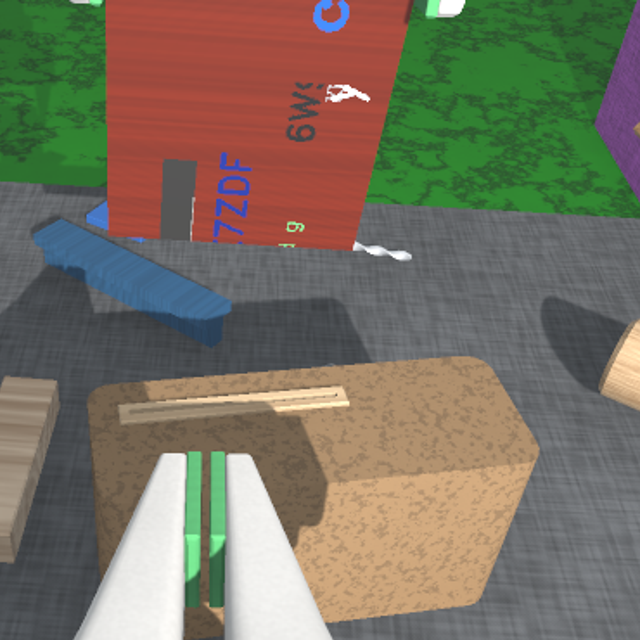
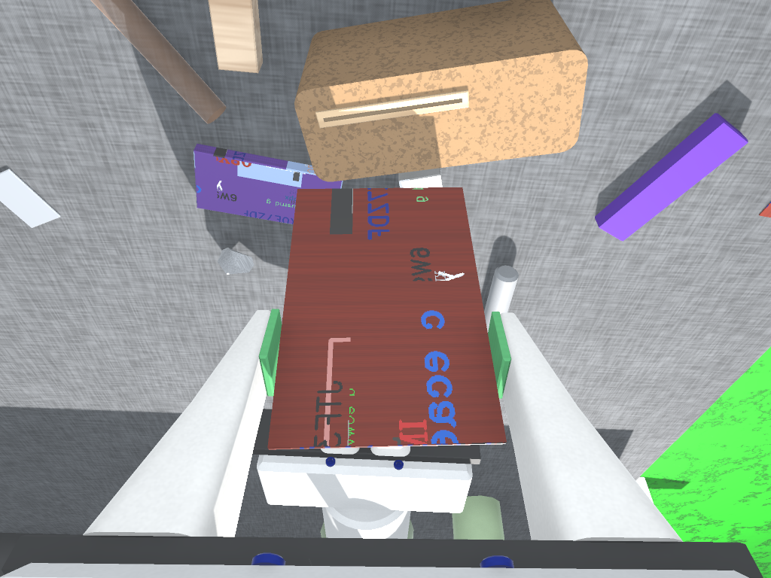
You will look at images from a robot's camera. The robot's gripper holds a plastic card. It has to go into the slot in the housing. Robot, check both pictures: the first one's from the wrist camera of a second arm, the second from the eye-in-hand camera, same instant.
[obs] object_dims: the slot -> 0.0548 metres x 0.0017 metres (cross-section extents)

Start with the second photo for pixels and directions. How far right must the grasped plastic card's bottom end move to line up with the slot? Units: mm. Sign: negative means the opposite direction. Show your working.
Tip at (380, 188), slot at (391, 110)
Gap along the axis ≈ 49.2 mm
Pushed straight in, it lands at (382, 115)
Its miss has a component of 9.6 px left
Scale that way ≈ 2.55 px/mm
Offset = 9.6 / 2.55 = 3.8 mm
Final answer: +3.8

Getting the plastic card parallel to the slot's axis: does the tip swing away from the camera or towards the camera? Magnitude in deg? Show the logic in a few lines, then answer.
If it were straight, the plastic card would be seen about 35° from end-on
It's seen about 42° from end-on
Its rear end leans 42 - 35 = 7° away from the camera, so its tip points towards the camera
Final answer: Away, 7 deg

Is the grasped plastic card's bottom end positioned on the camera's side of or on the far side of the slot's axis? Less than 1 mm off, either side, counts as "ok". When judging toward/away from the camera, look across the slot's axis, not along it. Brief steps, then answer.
The second photo: tip at (380, 188), slot at (391, 110)
The first photo: tip at (231, 242), slot at (234, 402)
Let g be the gap along the axis, d the offset away from the second photo's camera, and s the offset to the right in the second photo
s ≈ -3.8 mm
In the second photo it looks 24.2 mm out along the axis: 0.46 g + 0.89 d + 0.02 s = 24.2
In the first photo it looks 35.1 mm out along the axis: 0.74 g - 0.67 d + 0.05 s = 35.1
Solving: g = 49.3 mm, d = 1.8 mm
Final answer: Far side

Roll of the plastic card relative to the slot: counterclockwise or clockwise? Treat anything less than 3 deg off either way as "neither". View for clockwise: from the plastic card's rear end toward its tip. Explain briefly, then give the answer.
Across its tip, its midline runs from (301, 189) to (458, 187)
Matched to the slot, that would run from (304, 199) to (458, 178)
So it's rolled about 9° clockwise
Final answer: Clockwise

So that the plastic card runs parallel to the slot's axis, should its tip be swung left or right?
Right

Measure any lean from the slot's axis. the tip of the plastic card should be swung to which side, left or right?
right
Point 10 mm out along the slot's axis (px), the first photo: (237, 373)
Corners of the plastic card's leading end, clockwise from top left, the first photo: (114, 234), (345, 248), (346, 251), (114, 237)
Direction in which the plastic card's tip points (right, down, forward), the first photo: [-0.07, 0.65, 0.75]
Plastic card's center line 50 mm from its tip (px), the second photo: (383, 314)
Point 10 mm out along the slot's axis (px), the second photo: (391, 123)
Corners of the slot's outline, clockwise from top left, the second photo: (324, 118), (460, 98), (460, 102), (325, 121)
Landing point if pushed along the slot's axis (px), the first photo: (220, 407)
